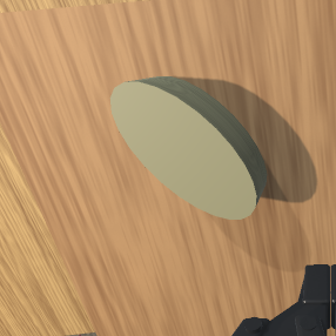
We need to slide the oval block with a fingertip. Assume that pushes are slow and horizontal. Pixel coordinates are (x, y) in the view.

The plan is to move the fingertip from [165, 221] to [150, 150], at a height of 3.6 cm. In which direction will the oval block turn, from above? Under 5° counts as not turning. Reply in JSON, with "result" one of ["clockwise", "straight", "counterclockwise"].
{"result": "clockwise"}
